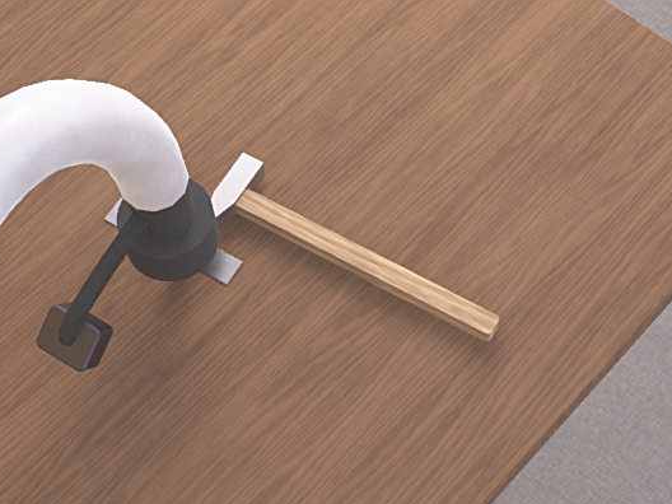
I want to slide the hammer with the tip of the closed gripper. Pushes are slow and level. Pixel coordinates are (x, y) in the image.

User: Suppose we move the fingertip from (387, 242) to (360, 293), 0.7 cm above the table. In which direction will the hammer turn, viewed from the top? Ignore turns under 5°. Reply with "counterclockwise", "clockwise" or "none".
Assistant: clockwise
